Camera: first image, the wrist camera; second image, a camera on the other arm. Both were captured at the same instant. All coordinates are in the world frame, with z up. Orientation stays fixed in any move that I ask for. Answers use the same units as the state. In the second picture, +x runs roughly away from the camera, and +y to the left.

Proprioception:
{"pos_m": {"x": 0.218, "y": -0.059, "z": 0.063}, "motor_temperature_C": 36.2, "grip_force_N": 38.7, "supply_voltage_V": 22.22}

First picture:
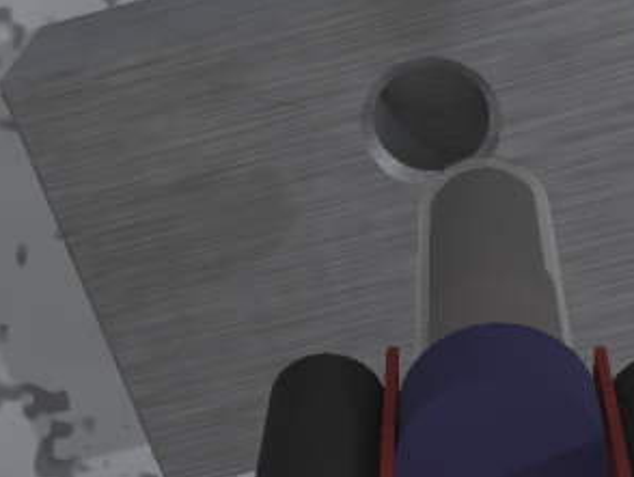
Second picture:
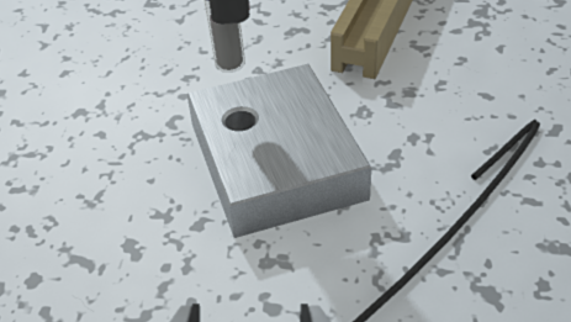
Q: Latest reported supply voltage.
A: 22.22 V
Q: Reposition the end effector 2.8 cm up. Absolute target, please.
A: {"x": 0.218, "y": -0.059, "z": 0.091}
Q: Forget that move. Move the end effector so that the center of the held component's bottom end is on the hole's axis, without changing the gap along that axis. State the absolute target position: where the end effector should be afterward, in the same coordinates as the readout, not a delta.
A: {"x": 0.213, "y": -0.060, "z": 0.063}
